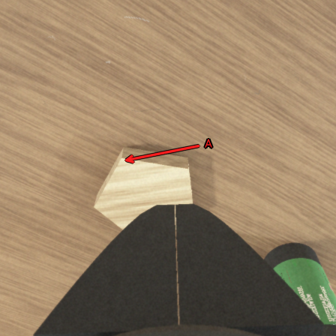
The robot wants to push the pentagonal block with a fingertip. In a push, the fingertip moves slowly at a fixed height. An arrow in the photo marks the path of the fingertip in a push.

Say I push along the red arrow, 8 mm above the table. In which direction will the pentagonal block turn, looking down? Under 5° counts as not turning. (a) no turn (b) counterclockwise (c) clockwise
b
